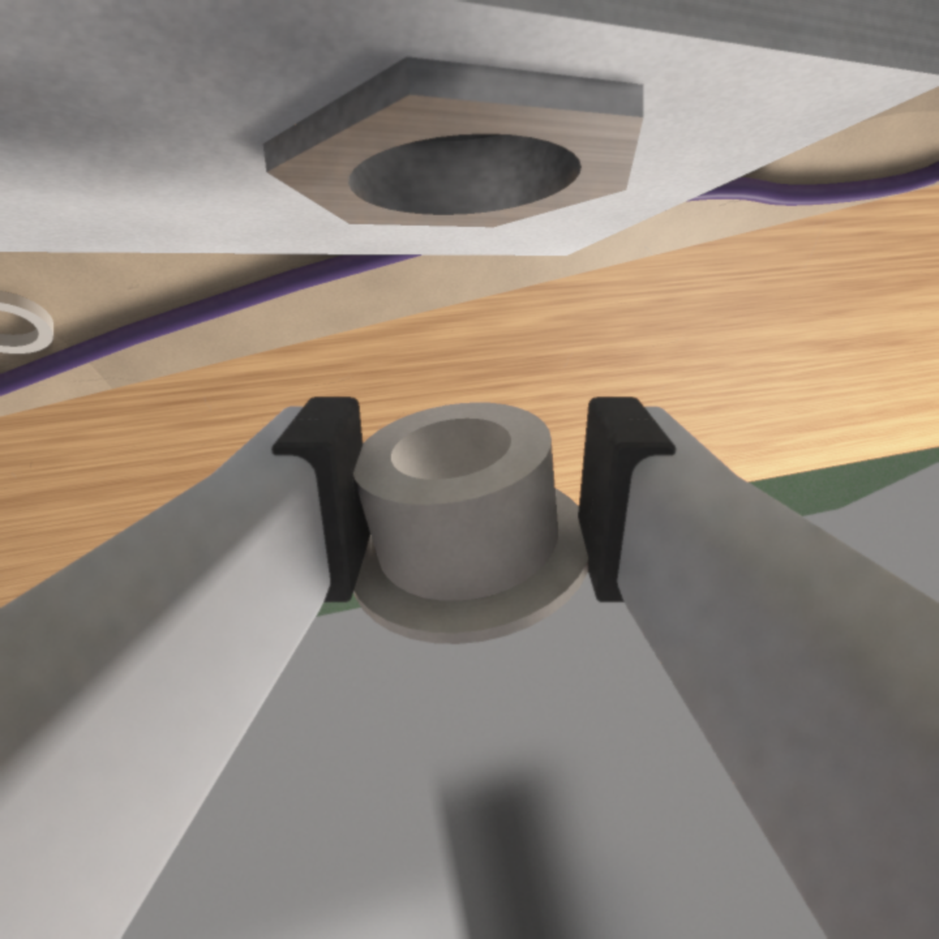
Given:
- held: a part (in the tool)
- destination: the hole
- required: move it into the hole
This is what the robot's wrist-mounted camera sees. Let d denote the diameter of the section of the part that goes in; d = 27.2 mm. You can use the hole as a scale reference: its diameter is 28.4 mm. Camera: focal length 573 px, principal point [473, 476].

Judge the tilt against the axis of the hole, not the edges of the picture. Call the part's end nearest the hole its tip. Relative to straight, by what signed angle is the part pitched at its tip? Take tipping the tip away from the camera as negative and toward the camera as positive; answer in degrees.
+22.1°
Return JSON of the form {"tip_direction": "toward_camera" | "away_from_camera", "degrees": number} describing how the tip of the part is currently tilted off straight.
{"tip_direction": "toward_camera", "degrees": 22.1}
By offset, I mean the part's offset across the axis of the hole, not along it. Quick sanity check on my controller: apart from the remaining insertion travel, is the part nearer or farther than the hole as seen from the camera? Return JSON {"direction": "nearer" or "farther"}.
{"direction": "farther"}
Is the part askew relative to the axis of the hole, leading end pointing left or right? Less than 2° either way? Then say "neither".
left
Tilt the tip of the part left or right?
Right
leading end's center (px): [450, 446]
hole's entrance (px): [464, 182]
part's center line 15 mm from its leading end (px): [466, 532]
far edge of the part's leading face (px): [446, 405]
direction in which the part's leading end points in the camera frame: [-0.14, -0.84, -0.53]
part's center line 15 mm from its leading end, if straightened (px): [458, 552]
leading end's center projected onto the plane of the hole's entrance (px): [432, 188]
